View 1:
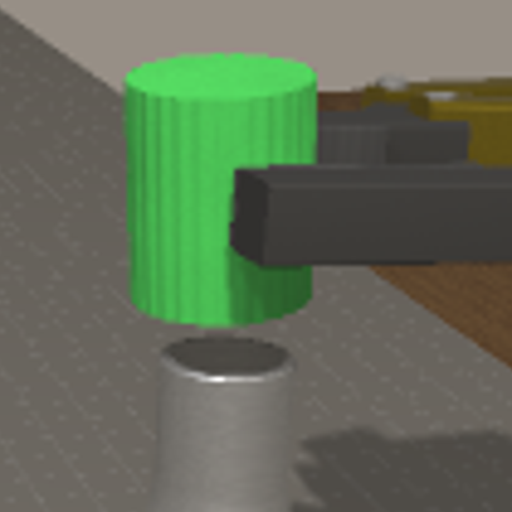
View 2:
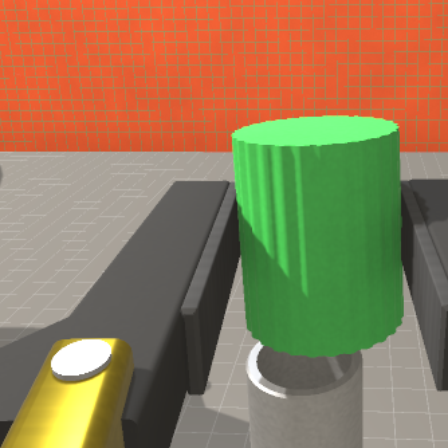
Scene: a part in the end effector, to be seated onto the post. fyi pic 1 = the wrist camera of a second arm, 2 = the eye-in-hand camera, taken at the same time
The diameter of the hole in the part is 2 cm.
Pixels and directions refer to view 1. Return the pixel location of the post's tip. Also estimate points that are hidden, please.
(227, 356)
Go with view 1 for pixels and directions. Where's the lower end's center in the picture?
(220, 294)
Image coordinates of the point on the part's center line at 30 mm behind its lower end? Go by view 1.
(220, 80)
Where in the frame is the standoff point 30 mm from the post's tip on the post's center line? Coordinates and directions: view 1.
(240, 143)
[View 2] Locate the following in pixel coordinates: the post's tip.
(304, 357)
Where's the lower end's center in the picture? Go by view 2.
(324, 313)
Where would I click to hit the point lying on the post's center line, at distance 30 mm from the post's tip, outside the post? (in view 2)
(299, 186)
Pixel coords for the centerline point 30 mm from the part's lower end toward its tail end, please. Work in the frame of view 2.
(315, 132)
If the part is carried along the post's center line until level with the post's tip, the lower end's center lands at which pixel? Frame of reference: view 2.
(325, 356)
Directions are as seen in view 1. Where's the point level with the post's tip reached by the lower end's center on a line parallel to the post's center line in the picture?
(217, 349)
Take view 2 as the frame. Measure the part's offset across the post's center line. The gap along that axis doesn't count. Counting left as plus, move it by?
4 mm
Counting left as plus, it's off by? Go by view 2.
-4 mm
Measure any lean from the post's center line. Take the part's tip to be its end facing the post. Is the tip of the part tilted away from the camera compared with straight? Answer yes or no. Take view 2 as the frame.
no
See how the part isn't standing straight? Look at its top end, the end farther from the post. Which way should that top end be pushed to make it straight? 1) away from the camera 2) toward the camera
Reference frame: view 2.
2
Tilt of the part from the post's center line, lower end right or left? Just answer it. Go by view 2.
right
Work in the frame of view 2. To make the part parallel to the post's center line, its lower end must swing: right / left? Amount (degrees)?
left, 2°
